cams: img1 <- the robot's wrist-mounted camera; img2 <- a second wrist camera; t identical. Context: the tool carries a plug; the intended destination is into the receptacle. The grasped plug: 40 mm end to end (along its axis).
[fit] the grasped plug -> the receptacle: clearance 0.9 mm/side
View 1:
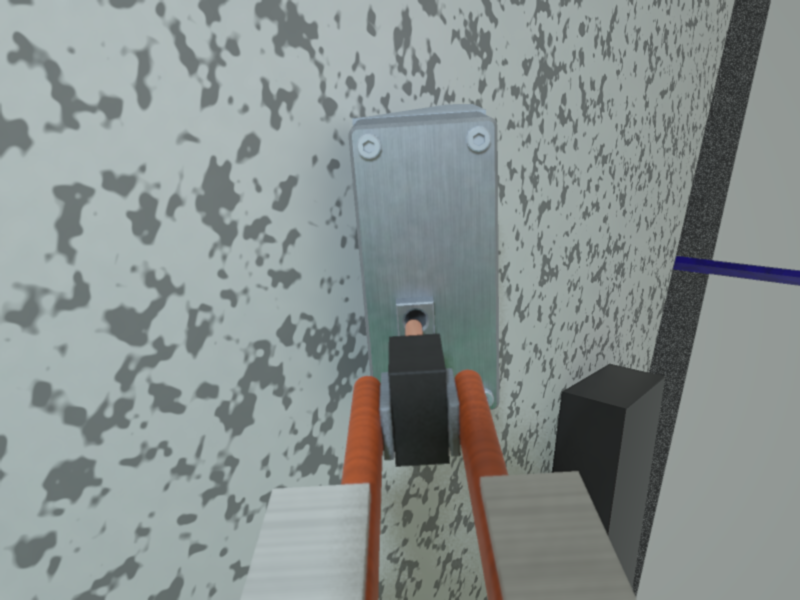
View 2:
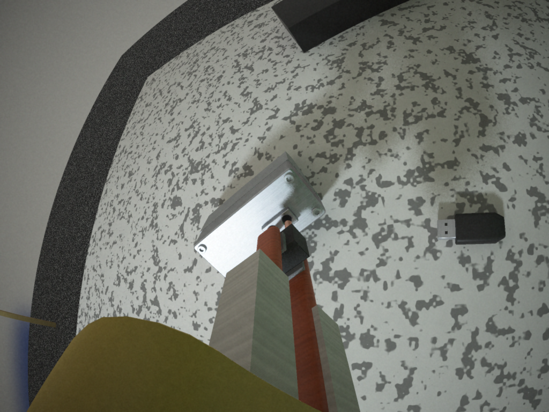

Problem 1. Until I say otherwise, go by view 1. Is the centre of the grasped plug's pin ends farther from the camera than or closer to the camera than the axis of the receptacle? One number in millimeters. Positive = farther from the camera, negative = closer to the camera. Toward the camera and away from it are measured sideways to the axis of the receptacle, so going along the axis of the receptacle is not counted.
0.0
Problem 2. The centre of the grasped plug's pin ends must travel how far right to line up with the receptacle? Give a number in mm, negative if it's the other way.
0.8
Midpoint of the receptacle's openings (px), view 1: [416, 339]
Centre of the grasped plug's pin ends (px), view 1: [414, 346]
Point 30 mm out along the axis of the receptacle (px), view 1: [421, 388]
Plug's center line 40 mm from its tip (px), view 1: [420, 420]
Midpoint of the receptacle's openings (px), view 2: [279, 225]
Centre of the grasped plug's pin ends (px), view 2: [281, 229]
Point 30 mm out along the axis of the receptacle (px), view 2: [281, 247]
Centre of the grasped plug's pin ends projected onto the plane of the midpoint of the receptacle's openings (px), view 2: [280, 226]
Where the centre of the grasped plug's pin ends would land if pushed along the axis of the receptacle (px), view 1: [414, 339]
